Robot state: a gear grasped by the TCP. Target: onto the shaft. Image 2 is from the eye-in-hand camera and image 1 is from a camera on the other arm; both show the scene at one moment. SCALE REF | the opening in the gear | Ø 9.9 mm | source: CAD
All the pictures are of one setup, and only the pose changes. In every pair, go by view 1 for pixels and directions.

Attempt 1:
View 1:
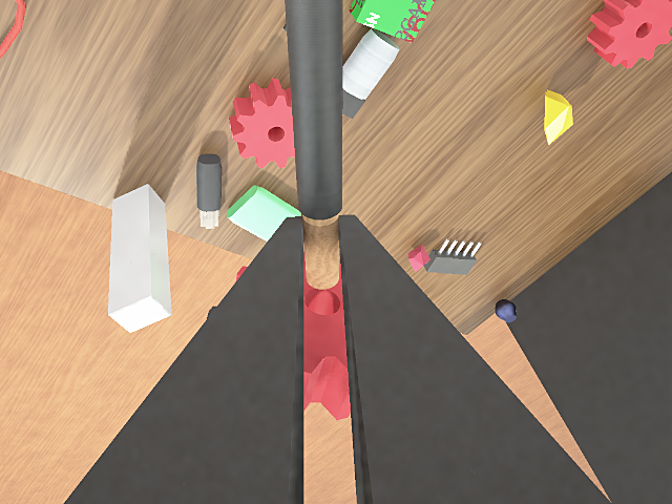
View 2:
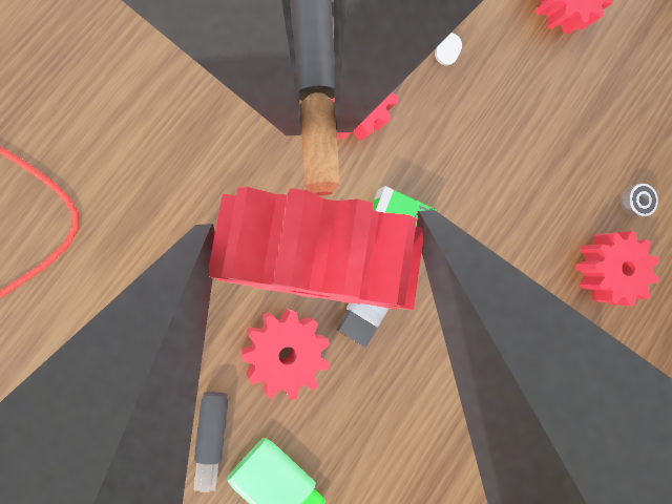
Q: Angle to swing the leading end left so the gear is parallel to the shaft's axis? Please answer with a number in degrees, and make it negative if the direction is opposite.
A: 13

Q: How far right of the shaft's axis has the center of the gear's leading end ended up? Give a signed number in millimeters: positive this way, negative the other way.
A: 0

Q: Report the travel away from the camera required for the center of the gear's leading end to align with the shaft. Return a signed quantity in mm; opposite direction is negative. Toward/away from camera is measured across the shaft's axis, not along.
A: 1
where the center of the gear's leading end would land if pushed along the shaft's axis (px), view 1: (321, 286)
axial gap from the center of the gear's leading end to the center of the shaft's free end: 5 mm

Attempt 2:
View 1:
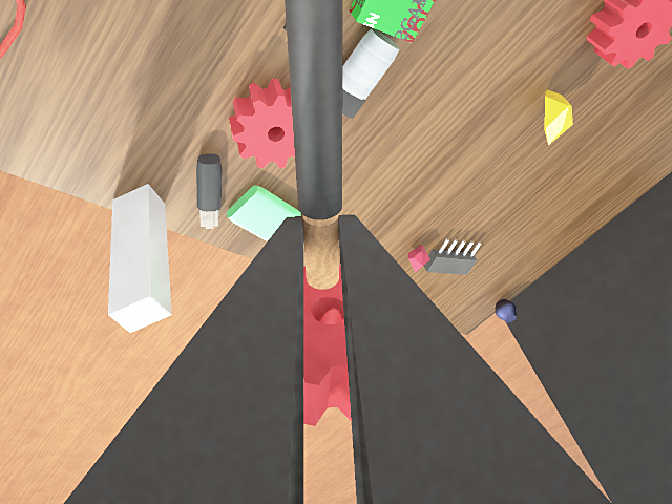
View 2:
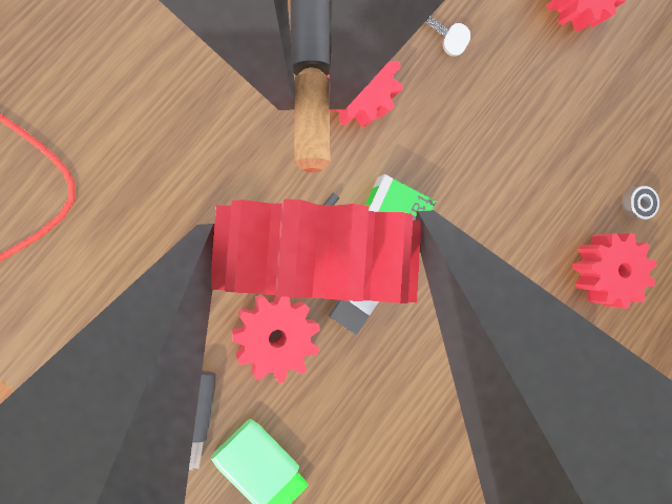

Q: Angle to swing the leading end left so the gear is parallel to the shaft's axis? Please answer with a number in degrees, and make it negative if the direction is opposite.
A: 4

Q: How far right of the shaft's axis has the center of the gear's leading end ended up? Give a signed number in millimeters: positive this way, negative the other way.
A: 1

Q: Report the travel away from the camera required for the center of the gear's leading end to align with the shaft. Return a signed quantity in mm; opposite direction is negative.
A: 0
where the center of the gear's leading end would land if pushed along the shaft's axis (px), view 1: (328, 282)
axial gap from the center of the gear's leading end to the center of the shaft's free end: 11 mm

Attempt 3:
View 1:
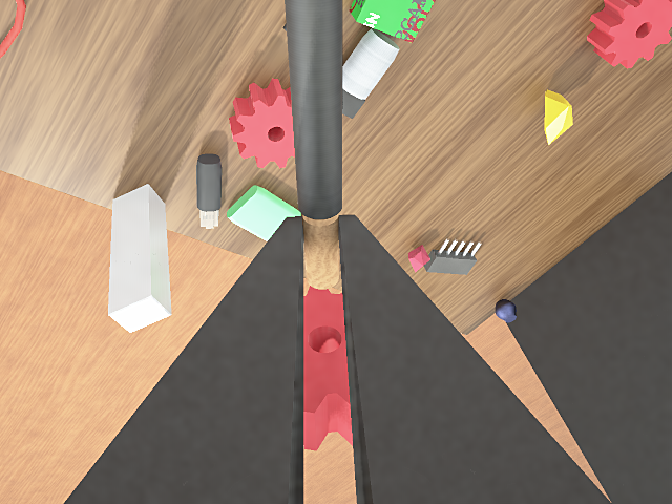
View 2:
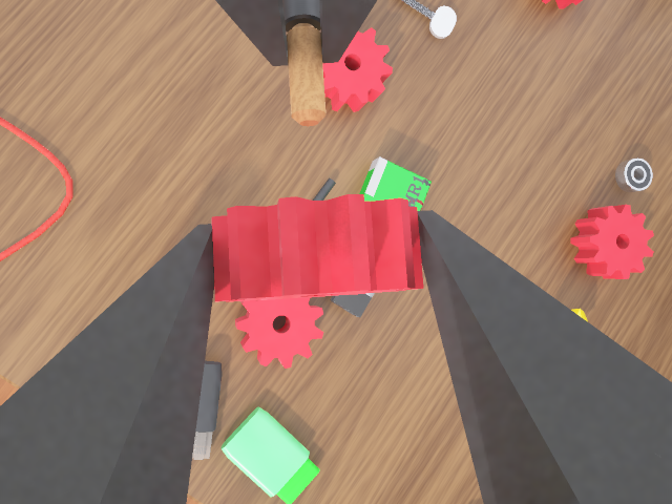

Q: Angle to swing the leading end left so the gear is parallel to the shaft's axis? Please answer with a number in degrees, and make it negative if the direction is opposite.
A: 0

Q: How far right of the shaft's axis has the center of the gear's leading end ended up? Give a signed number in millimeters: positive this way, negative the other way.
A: 0

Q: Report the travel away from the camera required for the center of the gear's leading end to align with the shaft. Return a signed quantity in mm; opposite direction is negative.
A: 0
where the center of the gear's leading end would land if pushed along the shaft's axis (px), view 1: (322, 283)
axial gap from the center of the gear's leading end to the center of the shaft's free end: 23 mm

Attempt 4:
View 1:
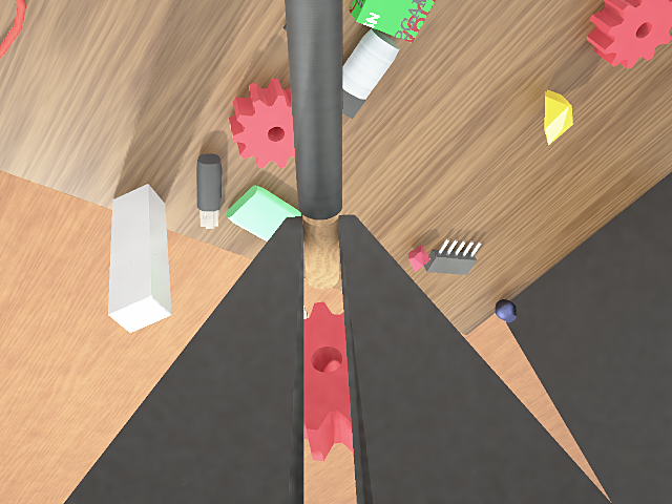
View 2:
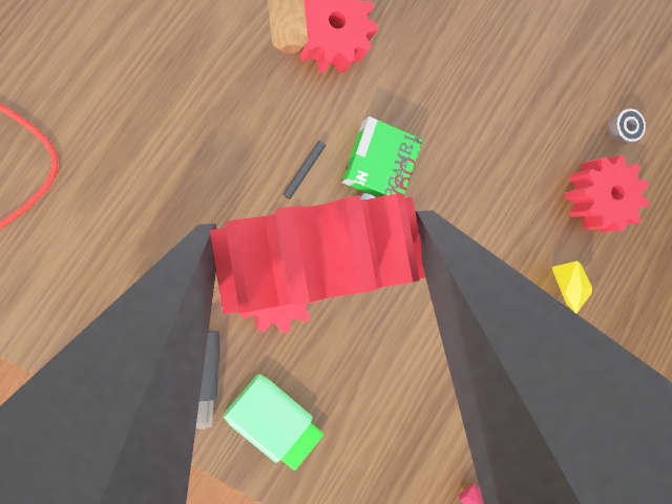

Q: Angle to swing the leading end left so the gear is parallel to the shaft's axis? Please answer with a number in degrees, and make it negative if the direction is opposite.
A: -4

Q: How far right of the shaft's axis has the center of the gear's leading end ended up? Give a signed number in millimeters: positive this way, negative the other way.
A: 0

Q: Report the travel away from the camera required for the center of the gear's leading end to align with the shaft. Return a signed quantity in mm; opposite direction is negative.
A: -5
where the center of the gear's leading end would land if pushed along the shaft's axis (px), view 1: (324, 269)
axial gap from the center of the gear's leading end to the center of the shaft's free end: 39 mm
